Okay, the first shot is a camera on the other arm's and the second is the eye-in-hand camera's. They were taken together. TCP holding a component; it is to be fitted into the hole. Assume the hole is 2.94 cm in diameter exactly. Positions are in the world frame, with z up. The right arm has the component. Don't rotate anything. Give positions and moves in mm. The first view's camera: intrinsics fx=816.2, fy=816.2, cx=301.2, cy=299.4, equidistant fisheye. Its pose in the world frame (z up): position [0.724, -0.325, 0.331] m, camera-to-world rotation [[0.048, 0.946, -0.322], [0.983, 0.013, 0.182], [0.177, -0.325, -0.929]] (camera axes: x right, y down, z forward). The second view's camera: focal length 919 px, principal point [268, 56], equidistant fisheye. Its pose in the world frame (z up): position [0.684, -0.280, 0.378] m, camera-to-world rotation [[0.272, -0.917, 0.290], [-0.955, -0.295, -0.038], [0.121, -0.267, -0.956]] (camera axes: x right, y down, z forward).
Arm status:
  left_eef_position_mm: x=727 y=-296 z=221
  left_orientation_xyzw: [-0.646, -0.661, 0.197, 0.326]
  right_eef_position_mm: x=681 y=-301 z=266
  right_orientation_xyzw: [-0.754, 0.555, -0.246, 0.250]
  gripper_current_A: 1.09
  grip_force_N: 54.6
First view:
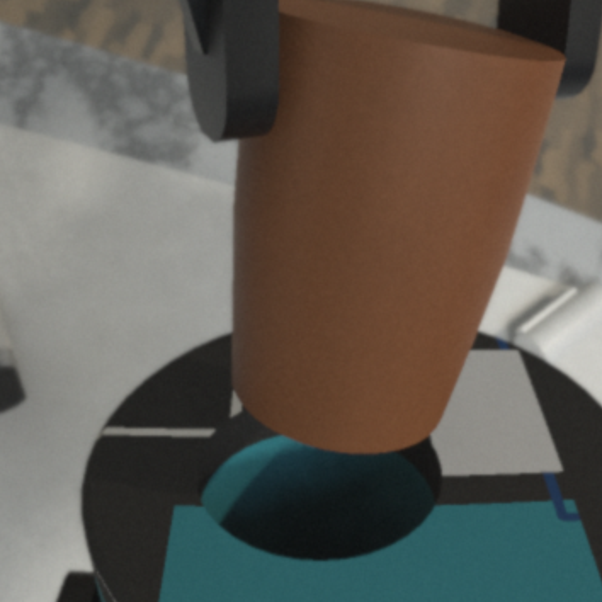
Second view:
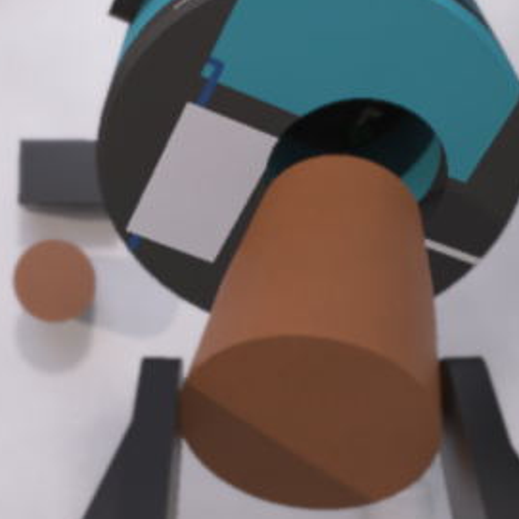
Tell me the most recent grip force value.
54.6 N
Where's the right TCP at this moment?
x=681 y=-301 z=266
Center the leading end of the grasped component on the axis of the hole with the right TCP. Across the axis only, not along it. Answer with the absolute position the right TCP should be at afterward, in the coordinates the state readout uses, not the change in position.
x=683 y=-304 z=268
